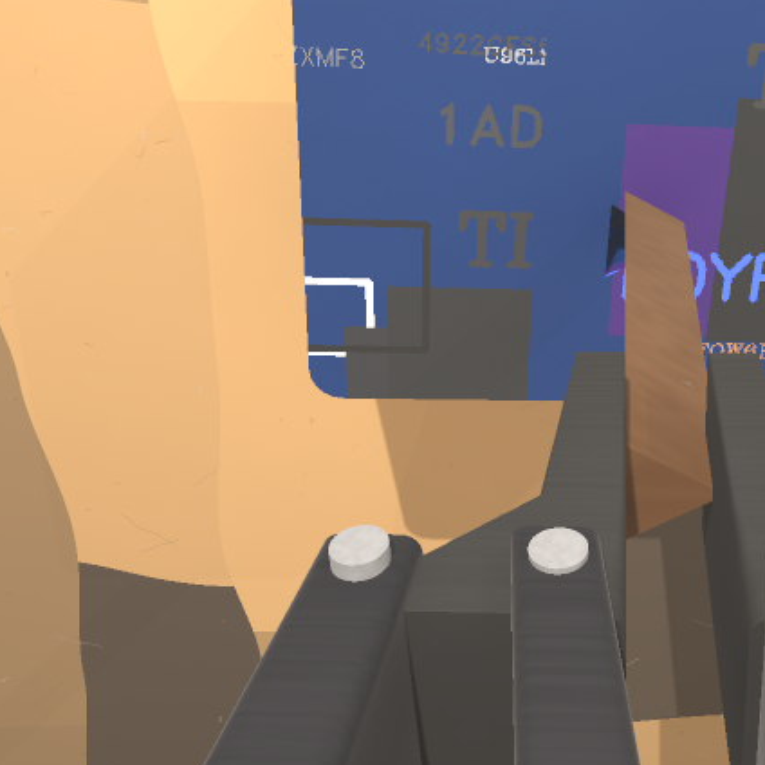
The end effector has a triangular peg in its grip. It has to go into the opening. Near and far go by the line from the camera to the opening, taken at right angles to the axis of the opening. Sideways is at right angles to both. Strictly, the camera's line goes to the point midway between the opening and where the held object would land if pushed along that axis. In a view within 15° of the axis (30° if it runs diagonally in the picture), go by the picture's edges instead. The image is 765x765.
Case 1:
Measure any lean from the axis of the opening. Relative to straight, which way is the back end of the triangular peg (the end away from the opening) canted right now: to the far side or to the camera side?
Camera side
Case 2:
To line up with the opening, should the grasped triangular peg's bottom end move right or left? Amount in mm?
3 mm left
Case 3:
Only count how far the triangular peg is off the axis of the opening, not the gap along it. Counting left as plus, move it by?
3 mm
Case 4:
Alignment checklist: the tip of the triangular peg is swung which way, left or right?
right
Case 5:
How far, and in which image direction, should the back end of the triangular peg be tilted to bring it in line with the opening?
7° to the right
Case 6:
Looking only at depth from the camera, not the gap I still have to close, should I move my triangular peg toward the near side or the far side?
Toward the far side.
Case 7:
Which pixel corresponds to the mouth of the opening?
[630, 242]
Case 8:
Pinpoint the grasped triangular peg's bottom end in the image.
[644, 222]
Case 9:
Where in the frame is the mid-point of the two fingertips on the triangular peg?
[665, 443]
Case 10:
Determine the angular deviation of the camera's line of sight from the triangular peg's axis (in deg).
22
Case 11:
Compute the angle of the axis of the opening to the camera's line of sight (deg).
25
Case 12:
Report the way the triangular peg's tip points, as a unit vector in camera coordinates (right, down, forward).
[0.05, -0.39, 0.92]
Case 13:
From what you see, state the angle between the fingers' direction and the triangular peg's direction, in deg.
0
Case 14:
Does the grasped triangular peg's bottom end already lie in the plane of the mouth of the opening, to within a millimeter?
yes
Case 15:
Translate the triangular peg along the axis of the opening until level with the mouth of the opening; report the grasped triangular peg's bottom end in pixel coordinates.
[644, 221]
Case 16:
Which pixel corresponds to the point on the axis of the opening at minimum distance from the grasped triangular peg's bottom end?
[631, 243]
